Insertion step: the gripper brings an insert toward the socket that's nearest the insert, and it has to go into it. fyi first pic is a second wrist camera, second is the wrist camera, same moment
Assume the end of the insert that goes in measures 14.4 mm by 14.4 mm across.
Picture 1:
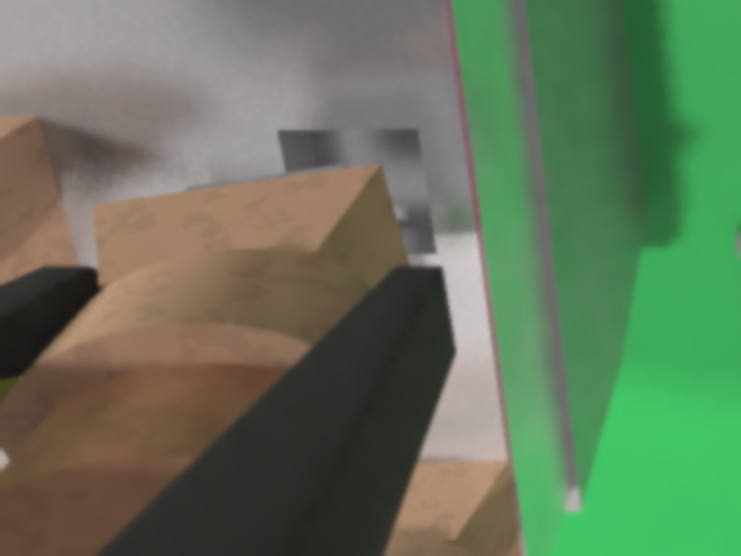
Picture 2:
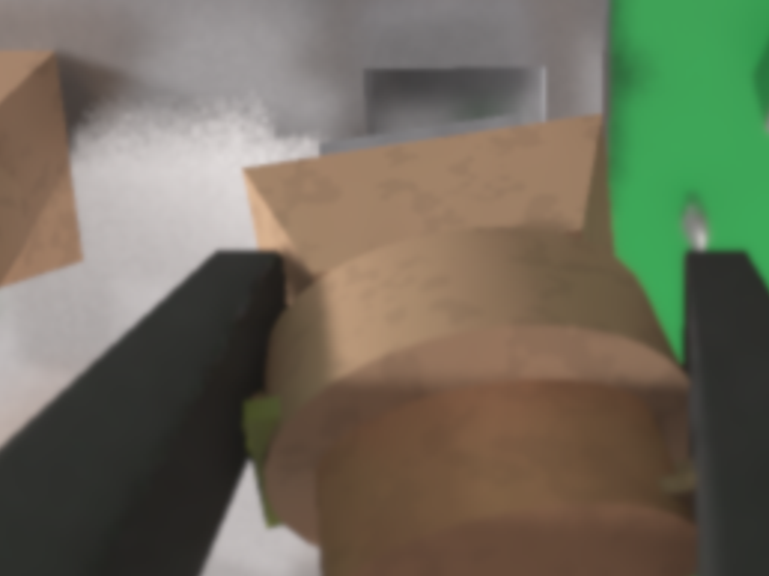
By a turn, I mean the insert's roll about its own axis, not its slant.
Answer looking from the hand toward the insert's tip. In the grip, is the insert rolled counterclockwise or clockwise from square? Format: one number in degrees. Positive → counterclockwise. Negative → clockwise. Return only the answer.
5
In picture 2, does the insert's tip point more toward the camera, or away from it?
Away
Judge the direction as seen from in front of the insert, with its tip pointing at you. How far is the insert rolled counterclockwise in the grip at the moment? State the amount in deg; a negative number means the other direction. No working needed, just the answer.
-5
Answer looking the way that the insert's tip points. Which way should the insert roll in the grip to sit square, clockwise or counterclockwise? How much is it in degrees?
Clockwise, 5 deg
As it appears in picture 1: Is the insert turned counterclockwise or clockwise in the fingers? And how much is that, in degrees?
Counterclockwise, 5 deg
